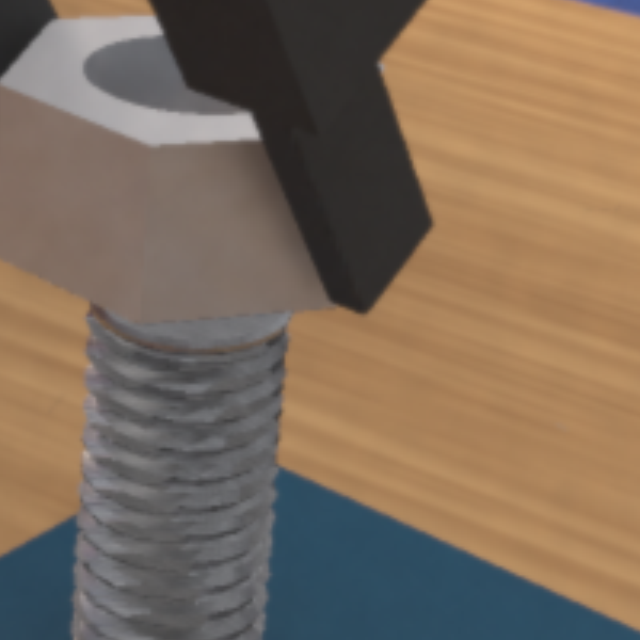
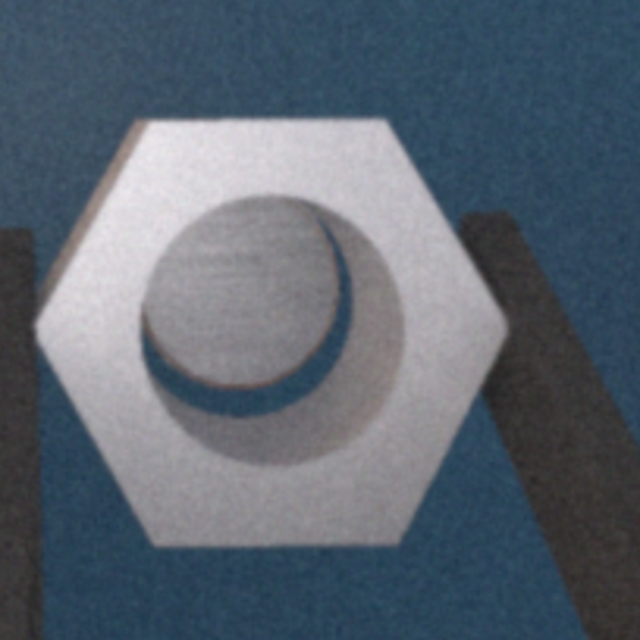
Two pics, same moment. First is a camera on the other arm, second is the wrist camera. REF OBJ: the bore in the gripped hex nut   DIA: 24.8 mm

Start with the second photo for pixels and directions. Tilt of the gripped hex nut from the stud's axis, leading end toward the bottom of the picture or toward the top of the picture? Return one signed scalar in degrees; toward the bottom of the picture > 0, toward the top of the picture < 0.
0
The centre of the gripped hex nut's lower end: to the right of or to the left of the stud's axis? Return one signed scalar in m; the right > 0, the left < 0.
-0.0009
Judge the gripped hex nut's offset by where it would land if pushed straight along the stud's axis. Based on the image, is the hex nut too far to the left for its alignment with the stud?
Yes
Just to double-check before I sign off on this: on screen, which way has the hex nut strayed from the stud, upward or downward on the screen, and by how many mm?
Downward, 0.7 mm
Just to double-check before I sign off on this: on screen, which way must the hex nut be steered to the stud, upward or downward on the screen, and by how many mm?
Upward, 0.7 mm
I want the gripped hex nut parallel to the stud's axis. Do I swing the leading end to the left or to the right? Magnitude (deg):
0 deg
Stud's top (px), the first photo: (190, 296)
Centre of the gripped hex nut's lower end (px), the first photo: (184, 243)
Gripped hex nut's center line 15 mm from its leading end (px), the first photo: (193, 119)
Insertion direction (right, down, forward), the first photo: [-0.07, 0.89, 0.45]
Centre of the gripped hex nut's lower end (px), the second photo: (239, 299)
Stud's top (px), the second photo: (238, 285)
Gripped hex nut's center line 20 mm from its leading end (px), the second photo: (271, 328)
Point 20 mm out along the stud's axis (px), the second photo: (269, 311)
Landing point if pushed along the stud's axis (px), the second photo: (230, 291)
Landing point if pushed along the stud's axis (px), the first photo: (181, 295)
